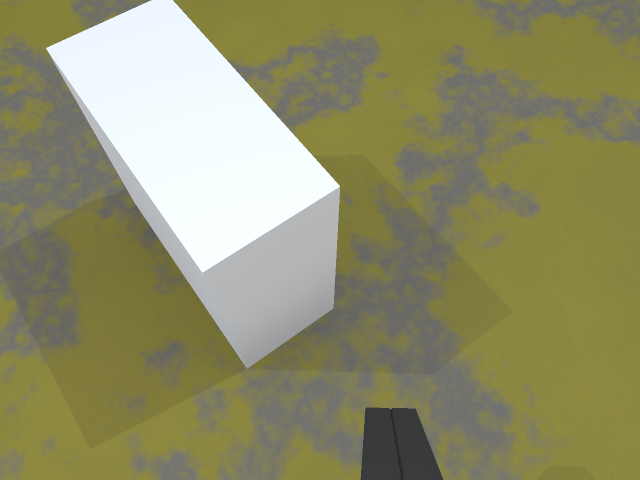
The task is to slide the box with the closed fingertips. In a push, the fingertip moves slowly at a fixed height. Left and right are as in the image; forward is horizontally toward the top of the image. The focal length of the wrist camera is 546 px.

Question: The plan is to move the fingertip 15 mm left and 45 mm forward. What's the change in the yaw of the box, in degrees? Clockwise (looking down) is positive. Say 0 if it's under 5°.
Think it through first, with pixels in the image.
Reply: The push goes from [386, 444] to [294, 199].
In the image, it goes mostly up.
The center of mass is at [210, 196]. Projected to the push's height, it's at [189, 136].
The push's line passes right of the center of mass.
Pushing up, right of the center of mass, turns it counterclockwise.
Answer: -8

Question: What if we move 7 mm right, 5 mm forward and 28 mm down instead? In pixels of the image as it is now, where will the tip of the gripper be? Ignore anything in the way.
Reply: [403, 438]
